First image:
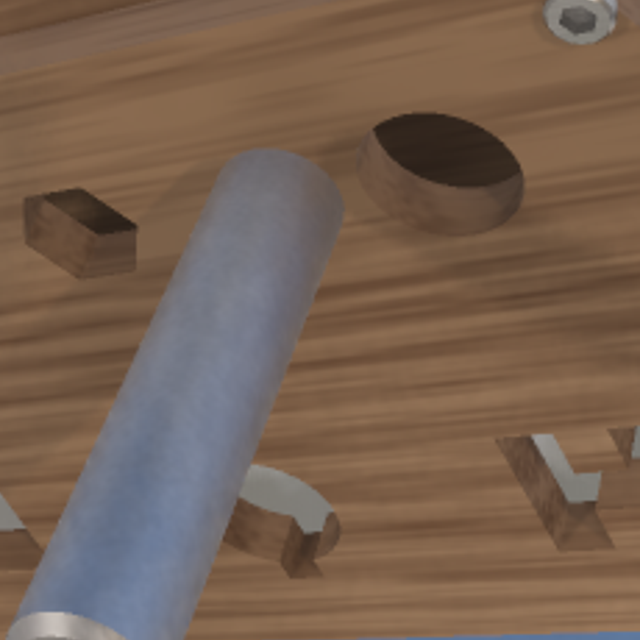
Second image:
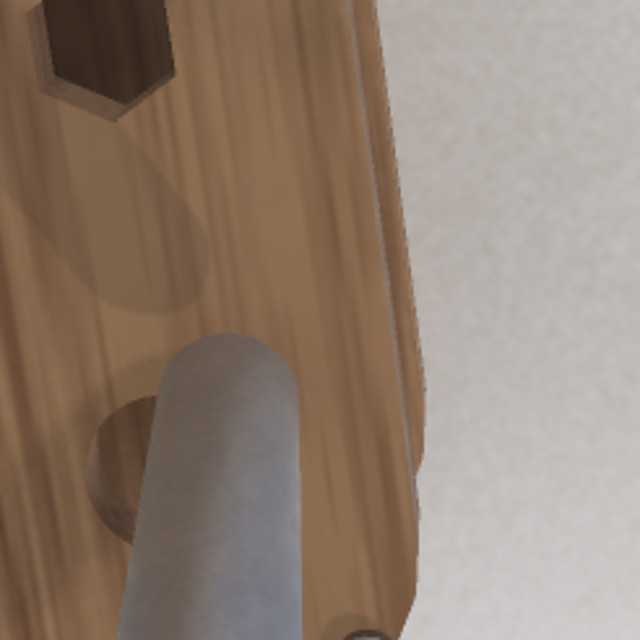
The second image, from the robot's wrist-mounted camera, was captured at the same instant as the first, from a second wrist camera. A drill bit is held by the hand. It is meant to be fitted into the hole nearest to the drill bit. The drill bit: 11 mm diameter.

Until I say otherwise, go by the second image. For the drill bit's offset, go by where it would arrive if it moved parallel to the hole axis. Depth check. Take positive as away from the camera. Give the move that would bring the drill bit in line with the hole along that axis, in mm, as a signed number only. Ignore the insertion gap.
+11.7
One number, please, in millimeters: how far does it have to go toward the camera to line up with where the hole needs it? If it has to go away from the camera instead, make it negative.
-11.7 mm
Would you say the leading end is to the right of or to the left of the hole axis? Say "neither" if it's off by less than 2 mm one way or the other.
Right
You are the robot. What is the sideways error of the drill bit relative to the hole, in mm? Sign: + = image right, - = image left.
+2.4 mm
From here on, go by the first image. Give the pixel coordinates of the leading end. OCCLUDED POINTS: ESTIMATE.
[283, 192]
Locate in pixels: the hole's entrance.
[439, 175]
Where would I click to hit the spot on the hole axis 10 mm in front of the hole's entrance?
[415, 258]
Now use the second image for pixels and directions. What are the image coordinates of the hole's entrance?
[169, 475]
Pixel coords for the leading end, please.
[228, 394]
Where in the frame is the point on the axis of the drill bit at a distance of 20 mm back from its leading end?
[220, 503]
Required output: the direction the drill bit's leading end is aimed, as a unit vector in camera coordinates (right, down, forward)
[0.00, -0.22, 0.98]
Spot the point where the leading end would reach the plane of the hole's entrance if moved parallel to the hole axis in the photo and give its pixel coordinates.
[239, 360]
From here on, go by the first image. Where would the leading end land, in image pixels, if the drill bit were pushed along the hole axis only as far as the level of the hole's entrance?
[304, 131]
